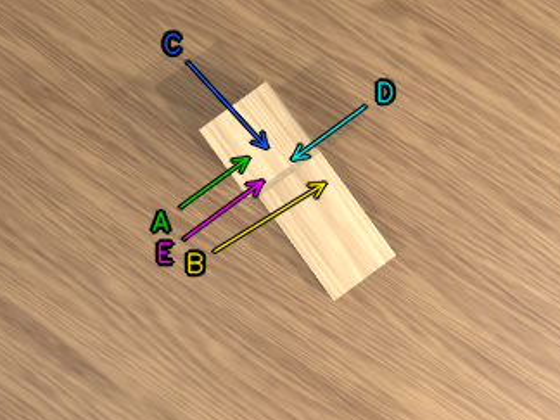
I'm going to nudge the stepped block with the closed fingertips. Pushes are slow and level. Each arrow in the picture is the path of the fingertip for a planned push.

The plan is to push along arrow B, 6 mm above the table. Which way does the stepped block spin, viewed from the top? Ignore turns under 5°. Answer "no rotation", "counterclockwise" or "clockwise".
counterclockwise
